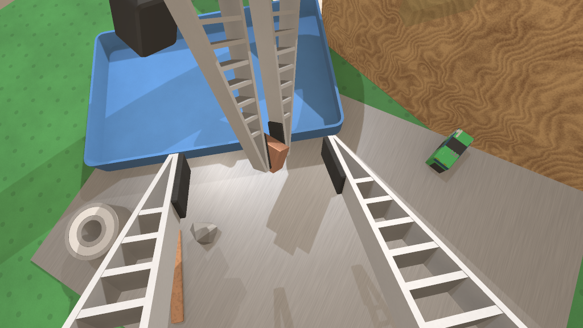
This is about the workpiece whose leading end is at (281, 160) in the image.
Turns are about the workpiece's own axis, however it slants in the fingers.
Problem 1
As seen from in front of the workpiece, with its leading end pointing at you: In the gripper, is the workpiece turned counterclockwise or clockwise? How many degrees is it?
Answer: clockwise, 13°

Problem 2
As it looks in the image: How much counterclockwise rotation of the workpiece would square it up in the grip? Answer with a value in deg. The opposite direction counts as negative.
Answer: 13
